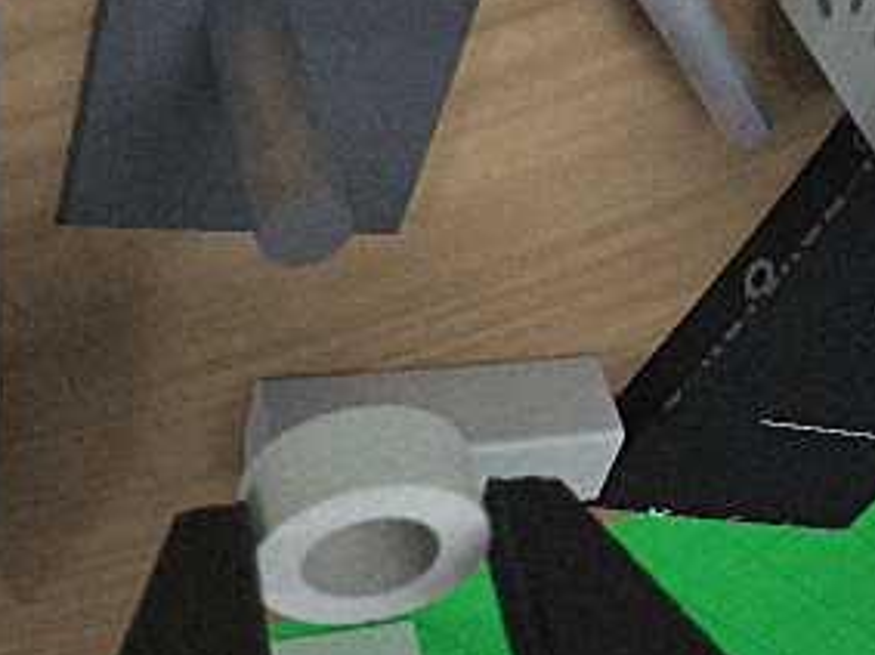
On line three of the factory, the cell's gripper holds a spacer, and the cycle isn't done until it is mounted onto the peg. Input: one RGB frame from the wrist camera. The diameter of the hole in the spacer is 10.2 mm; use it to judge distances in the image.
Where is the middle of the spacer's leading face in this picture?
[354, 477]

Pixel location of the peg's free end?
[304, 233]

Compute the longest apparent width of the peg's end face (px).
97

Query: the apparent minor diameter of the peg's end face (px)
65

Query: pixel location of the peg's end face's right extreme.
[351, 221]

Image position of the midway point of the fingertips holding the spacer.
[365, 510]

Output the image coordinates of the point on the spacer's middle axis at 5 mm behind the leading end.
[365, 530]

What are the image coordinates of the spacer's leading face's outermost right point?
[467, 448]

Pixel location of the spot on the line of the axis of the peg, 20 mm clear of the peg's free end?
[351, 419]

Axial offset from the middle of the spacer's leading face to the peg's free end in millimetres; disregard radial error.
23.4 mm

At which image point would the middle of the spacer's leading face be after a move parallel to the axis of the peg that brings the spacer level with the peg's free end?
[300, 257]

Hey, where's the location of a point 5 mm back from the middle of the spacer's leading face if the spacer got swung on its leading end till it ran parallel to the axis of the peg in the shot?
[366, 530]

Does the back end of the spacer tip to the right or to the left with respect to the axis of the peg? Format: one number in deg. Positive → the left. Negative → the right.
+1

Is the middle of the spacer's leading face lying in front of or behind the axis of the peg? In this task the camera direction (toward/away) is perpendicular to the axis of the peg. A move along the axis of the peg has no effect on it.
Behind

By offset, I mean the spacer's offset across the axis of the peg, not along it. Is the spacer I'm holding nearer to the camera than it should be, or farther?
It's farther than it should be.
